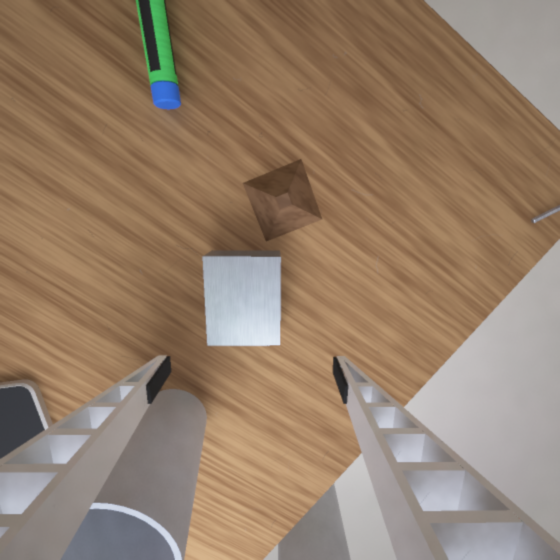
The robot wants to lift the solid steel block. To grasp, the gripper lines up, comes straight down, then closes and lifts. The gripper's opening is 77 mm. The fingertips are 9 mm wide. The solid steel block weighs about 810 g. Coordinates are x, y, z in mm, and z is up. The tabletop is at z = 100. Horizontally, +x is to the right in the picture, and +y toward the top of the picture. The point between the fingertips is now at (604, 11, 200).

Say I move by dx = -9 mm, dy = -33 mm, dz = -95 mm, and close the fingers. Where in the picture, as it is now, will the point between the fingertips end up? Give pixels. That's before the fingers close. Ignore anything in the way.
(250, 340)

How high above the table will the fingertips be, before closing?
5 mm

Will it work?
No
